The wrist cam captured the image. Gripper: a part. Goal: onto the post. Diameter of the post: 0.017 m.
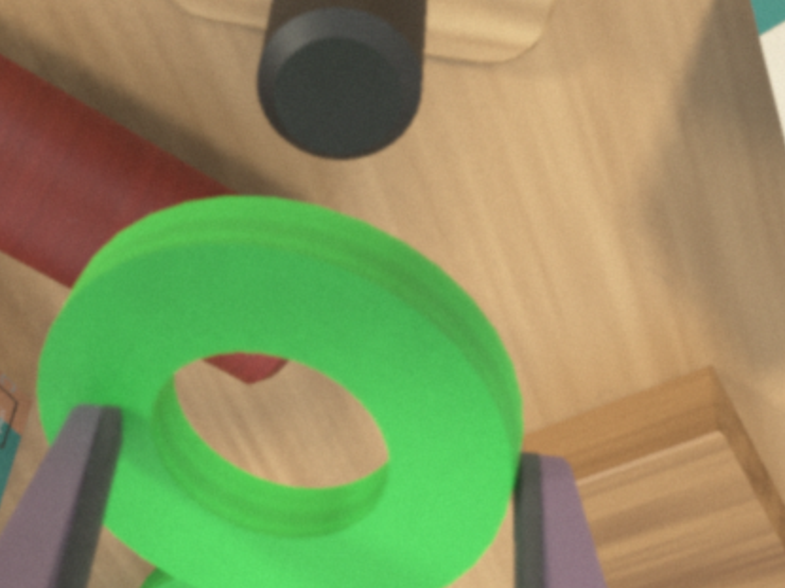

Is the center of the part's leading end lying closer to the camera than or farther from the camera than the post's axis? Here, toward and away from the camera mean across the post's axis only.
farther
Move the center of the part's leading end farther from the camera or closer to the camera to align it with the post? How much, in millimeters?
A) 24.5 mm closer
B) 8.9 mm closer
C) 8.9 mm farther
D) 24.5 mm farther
B
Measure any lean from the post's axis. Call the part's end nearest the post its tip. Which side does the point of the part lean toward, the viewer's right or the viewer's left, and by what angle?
The viewer's right, 9°
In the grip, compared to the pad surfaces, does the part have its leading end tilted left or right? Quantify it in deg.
9 deg right
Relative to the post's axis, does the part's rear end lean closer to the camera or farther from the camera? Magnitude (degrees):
1 deg farther
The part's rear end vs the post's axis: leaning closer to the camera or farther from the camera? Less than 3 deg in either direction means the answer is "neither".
neither
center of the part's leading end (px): [288, 399]
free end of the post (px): [337, 97]
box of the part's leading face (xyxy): [66, 195, 522, 565]
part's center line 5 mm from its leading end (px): [273, 436]
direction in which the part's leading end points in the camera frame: [0.25, -0.71, 0.66]
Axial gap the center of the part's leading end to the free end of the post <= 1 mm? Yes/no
no
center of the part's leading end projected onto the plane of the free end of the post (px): [319, 172]
